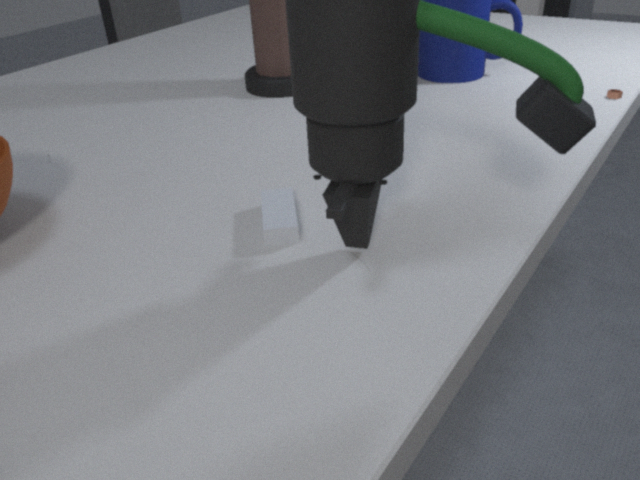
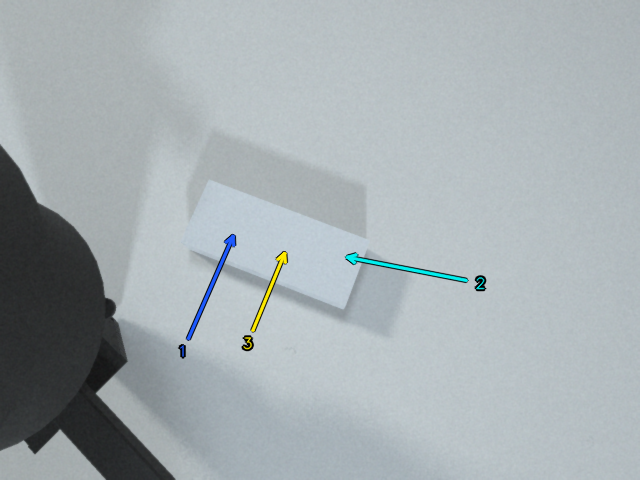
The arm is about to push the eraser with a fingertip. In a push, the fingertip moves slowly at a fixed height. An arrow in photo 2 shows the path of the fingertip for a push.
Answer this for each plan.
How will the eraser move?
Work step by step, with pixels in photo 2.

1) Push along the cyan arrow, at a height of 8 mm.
Center of mass: (276, 245)
Path: (466, 280) to (347, 257)
The line of the push goes through the center of mass.
That leaves almost no lever to turn it.
Answer: It slides along with almost no turn.
